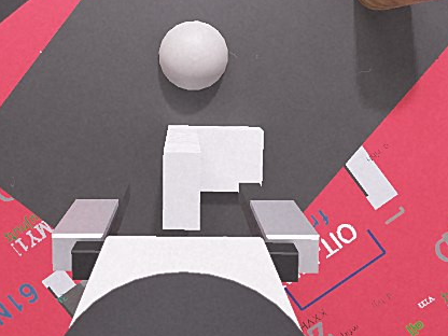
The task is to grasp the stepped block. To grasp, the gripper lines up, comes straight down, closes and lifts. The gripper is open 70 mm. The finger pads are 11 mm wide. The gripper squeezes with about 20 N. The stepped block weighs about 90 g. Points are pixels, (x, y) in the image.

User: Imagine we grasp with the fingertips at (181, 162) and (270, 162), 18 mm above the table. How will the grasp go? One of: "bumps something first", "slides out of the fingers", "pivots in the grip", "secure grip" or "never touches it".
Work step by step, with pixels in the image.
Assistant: Way in: a finger hits the stepped block at (163, 194).
Answer: bumps something first
